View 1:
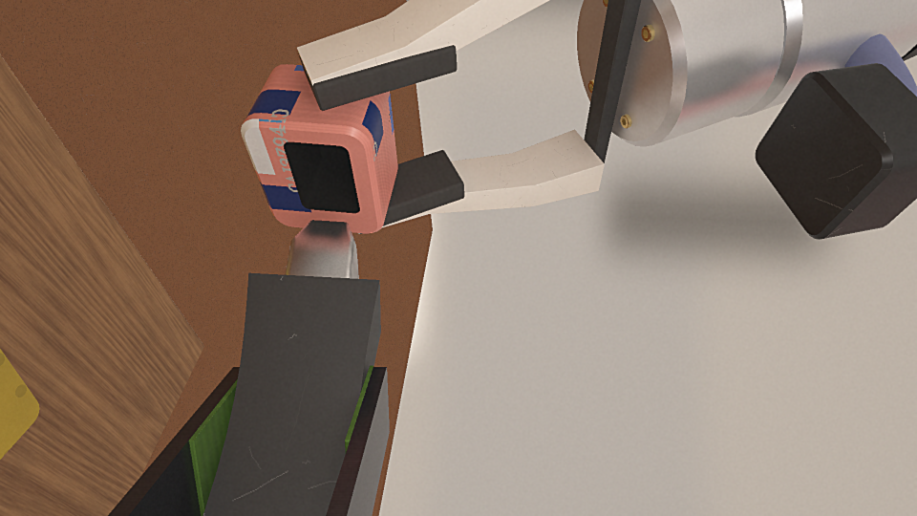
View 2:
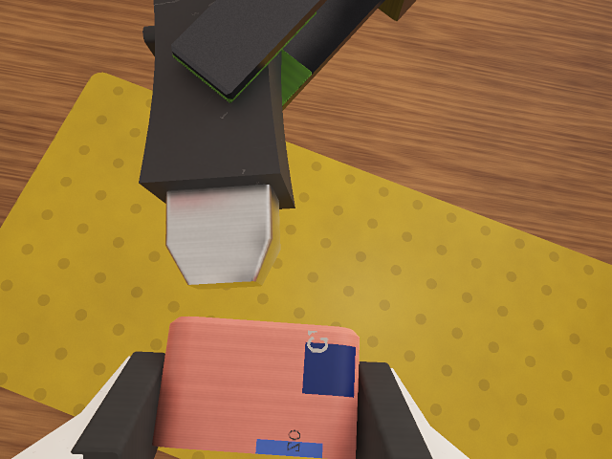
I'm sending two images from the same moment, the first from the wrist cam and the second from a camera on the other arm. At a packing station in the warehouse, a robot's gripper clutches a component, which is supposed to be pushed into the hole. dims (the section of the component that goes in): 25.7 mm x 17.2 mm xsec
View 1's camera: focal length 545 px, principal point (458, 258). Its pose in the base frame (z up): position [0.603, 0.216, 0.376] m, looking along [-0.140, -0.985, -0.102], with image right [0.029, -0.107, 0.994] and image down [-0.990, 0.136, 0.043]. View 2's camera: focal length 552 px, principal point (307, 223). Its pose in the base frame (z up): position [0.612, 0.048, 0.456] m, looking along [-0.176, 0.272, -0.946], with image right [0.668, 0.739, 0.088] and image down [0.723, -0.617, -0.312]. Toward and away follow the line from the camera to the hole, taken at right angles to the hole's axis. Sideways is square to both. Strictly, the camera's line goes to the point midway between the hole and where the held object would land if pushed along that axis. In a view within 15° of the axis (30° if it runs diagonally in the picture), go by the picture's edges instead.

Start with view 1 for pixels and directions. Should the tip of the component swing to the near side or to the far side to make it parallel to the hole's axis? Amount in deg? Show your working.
If it were straight, the component would be seen about 53° from end-on
It's seen about 57° from end-on
Its back end leans 57 - 53 = 4° to the far side, so its tip points to the near side
Answer: far side, 4°
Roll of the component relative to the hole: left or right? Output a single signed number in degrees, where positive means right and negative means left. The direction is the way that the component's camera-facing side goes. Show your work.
Across its tip, its midline runs from (312, 235) to (350, 238)
Matched to the hole, that would run from (313, 236) to (350, 236)
So it's rolled about 6° right
Answer: 6
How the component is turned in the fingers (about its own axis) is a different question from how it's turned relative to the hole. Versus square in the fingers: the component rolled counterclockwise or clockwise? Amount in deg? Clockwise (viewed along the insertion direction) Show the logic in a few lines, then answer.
Across its tip, its midline runs from (312, 235) to (350, 238)
Square in the fingers, that would run from (313, 236) to (350, 236)
So it's rolled about 6° clockwise
Answer: clockwise, 6°
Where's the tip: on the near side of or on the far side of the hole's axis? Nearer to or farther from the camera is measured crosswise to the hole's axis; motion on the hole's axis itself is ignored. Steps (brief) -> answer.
View 1: tip at (331, 236), hole at (323, 179)
View 2: tip at (226, 285), hole at (277, 331)
Let g be the gap along the axis, d the offset away from view 1's camera, and s the offset to the right in view 1
s ≈ 7.4 mm
In view 1 it looks 14.8 mm out along the axis: 0.74 g + 0.67 d - 0.02 s = 14.8
In view 2 it looks 10.0 mm out along the axis: 0.99 g - 0.06 d + 0.13 s = 10.0
Solving: g = 9.8 mm, d = 11.5 mm
Answer: far side
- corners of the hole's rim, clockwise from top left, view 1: (281, 141), (347, 146), (361, 214), (303, 209)
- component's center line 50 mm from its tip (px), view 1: (307, 406)
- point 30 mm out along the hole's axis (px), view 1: (292, 262)
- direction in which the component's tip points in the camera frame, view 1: [0.00, -0.85, 0.52]
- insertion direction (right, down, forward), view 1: [0.11, -0.79, 0.61]
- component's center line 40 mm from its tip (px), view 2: (224, 131)
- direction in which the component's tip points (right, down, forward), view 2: [0.04, 0.97, -0.22]
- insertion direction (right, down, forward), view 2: [-0.07, 0.94, -0.33]
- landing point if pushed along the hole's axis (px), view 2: (221, 325)
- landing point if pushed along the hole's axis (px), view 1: (339, 212)
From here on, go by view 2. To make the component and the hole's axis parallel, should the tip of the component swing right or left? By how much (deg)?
left, 7°
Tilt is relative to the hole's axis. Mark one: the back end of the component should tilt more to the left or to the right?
right
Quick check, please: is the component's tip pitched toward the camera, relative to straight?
No
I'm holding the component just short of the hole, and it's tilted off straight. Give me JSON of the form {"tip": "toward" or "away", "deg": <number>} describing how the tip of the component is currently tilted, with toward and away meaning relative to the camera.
{"tip": "away", "deg": 6}
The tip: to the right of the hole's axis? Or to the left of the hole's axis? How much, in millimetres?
left, 13.5 mm
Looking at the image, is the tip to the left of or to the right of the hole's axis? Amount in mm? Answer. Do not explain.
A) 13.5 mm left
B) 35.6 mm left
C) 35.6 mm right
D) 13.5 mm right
A
